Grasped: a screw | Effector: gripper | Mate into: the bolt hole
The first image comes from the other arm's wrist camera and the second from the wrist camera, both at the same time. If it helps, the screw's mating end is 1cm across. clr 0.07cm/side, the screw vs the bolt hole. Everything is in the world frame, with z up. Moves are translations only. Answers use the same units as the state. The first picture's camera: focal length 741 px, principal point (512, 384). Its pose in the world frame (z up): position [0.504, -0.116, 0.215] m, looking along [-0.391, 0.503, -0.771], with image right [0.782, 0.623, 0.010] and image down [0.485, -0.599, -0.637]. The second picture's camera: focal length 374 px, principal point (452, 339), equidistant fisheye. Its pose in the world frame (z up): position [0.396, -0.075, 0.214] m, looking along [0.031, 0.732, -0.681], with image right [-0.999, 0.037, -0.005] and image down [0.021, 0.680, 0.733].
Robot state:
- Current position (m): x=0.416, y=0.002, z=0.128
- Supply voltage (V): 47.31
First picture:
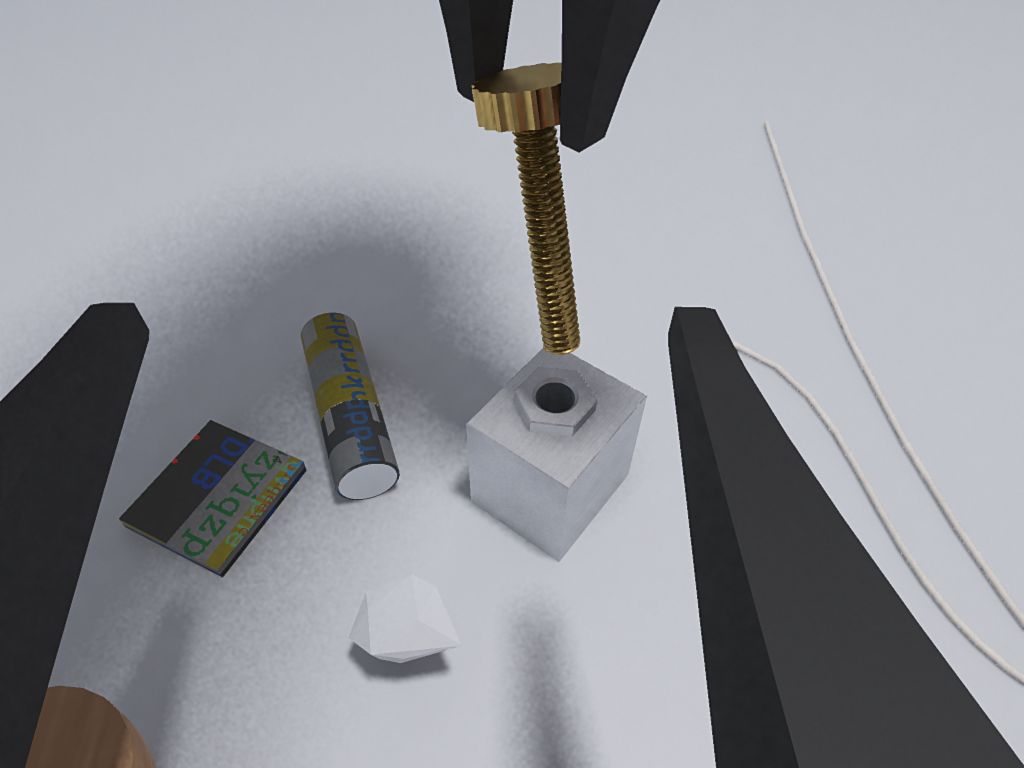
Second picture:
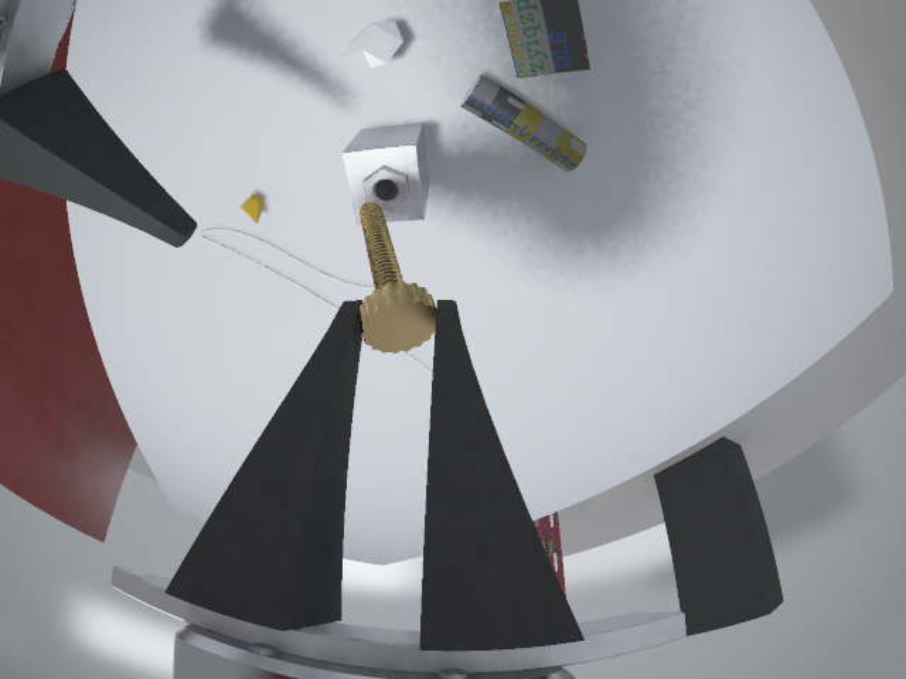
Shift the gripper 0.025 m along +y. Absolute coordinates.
x=0.416, y=0.027, z=0.128
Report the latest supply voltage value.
47.31 V
